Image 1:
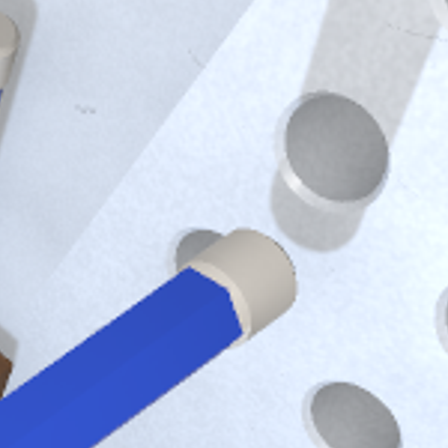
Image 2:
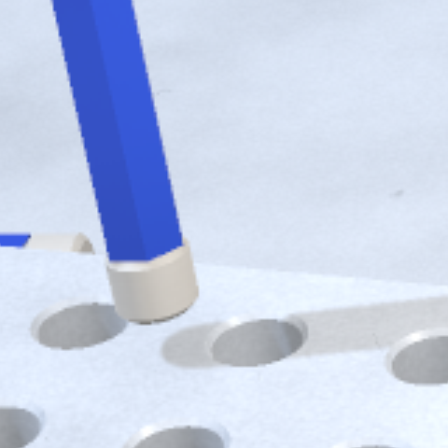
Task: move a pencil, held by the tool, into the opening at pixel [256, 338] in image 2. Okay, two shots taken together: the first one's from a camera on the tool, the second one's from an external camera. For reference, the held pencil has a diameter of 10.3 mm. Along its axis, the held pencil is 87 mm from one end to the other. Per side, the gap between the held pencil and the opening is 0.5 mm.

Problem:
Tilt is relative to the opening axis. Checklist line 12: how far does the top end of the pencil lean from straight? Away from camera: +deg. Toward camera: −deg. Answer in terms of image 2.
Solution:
5°
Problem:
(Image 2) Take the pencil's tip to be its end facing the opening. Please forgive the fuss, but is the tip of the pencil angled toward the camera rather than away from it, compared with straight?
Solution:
Yes
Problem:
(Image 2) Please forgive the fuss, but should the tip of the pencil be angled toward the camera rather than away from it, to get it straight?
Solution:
No
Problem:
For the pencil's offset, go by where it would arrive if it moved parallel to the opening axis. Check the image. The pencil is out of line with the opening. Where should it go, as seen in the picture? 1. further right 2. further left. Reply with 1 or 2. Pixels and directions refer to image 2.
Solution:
1
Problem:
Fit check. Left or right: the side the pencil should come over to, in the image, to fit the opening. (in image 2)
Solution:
Right
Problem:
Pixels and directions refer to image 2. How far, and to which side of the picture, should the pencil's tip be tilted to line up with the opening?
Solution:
3° to the left
